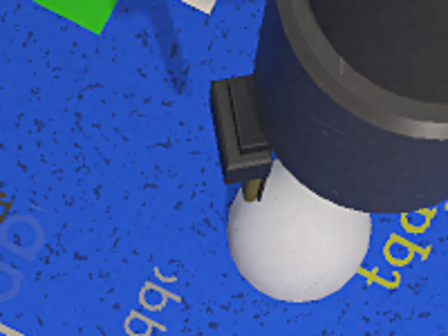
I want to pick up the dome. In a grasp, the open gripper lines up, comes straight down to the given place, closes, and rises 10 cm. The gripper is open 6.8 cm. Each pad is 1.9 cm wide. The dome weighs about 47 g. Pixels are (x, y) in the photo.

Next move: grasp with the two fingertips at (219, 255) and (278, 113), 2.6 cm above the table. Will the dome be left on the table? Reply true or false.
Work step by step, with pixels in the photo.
Way in: clear.
The fingers overlap it by 0.2 cm from their tips.
They only catch its edge, so the first finger pushes it aside.
Answer: true
